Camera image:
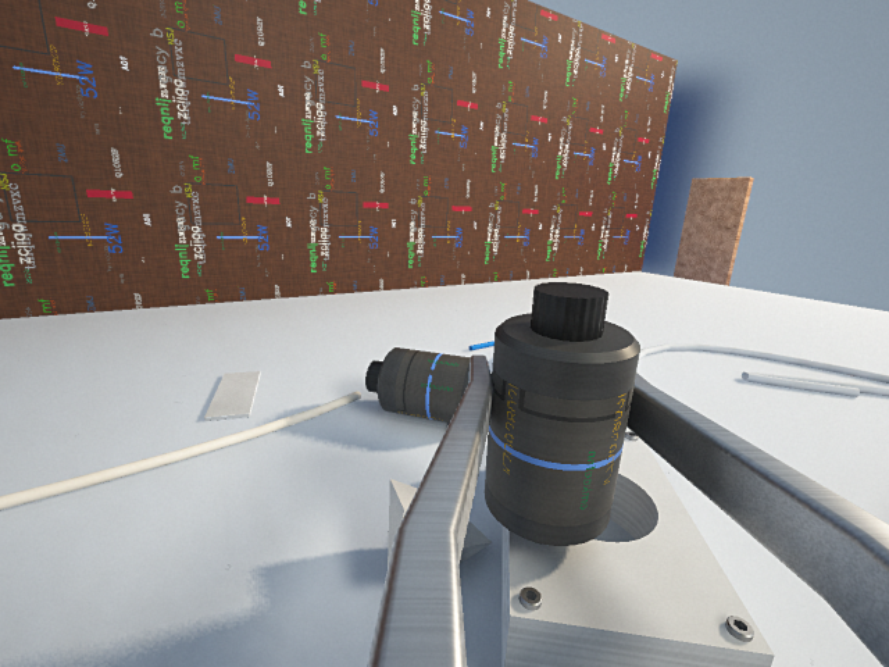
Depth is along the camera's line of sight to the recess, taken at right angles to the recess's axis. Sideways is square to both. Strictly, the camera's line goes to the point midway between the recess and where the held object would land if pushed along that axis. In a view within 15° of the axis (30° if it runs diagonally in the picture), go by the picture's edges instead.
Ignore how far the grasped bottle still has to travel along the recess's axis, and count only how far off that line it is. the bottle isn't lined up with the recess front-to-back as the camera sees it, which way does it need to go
back, away from the camera

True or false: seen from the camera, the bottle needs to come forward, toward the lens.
False

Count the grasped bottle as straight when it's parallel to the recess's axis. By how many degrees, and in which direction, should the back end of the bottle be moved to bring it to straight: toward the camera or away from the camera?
3°, away from the camera

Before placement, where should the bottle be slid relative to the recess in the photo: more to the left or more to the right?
It should be slid more to the right.

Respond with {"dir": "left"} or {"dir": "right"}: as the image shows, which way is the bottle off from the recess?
{"dir": "left"}

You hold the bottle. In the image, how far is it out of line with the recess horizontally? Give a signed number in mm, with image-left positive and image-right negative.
+15.1 mm
